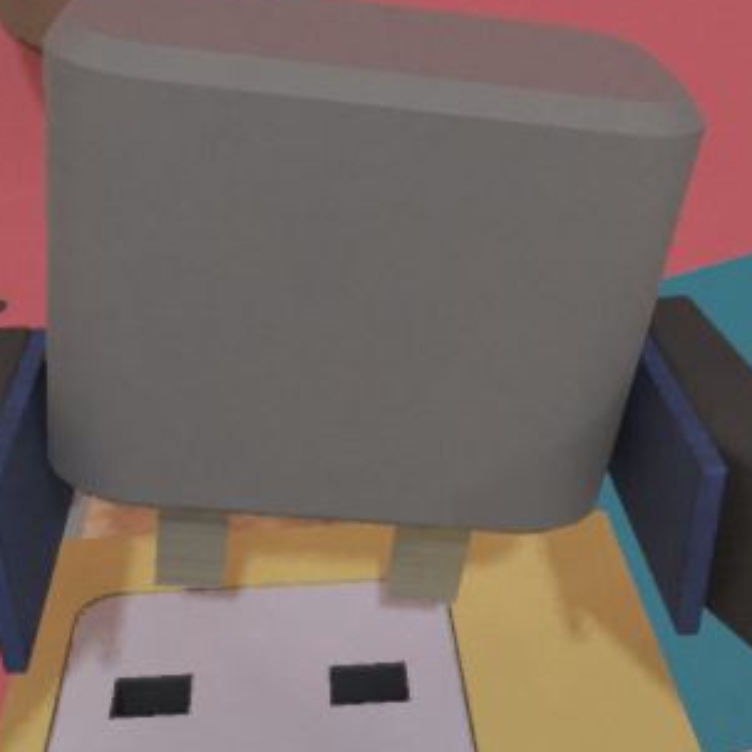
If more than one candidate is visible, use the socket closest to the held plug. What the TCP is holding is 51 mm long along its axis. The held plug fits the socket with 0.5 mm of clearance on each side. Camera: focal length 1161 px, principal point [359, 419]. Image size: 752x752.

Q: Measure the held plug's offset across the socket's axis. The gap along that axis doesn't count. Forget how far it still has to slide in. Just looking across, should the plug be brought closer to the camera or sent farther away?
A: farther away
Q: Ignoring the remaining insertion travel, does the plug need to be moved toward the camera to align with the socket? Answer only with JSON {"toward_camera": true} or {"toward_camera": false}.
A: {"toward_camera": false}
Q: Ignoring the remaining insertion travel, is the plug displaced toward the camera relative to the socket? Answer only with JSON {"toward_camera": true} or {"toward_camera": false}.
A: {"toward_camera": true}
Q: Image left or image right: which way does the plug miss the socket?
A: Image right
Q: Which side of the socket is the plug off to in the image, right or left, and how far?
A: Right, 5.2 mm
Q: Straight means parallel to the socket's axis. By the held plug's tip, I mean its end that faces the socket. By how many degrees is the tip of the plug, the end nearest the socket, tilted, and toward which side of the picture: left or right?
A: 9° to the left
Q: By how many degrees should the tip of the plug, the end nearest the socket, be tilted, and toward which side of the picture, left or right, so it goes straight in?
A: 9° to the right
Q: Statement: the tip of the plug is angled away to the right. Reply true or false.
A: false
